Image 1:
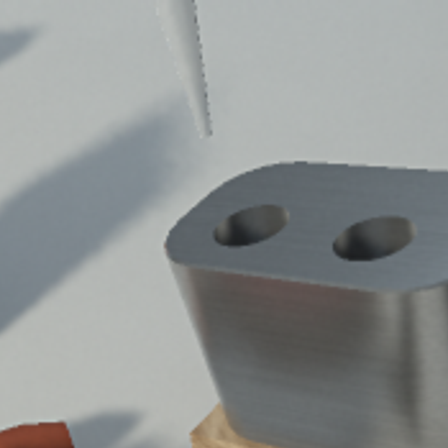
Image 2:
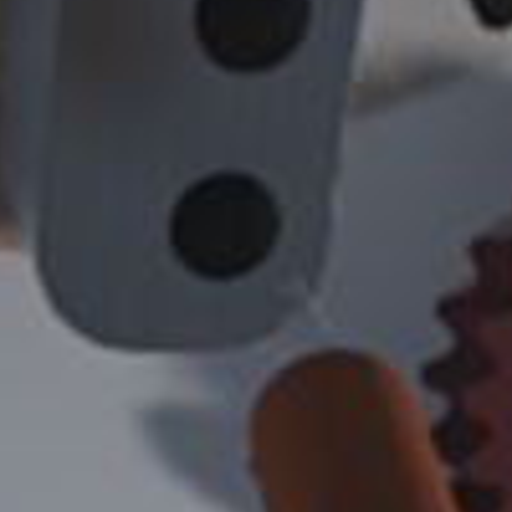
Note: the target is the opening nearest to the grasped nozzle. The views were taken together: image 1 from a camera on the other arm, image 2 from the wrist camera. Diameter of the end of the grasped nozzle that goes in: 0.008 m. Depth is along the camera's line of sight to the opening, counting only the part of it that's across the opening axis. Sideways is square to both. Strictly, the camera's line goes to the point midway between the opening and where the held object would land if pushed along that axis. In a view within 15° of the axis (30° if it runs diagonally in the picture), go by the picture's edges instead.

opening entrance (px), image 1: [251, 225]
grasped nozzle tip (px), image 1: [206, 135]
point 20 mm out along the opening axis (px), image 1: [208, 84]
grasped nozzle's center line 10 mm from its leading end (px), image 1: [187, 54]
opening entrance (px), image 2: [224, 226]
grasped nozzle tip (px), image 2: [291, 283]
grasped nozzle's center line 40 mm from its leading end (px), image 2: [346, 473]
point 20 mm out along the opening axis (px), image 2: [268, 303]
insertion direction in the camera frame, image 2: [-0.14, -0.52, 0.84]
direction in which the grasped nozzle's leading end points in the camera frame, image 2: [-0.03, -0.52, 0.85]
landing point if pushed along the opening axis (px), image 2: [257, 227]
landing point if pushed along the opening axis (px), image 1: [238, 237]
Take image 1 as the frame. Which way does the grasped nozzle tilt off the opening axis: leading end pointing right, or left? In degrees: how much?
left, 4°
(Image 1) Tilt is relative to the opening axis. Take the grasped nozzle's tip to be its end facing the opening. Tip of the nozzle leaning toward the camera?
Yes
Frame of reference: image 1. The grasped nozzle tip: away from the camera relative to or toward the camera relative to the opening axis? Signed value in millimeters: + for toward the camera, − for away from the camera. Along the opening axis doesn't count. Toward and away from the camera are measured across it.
2
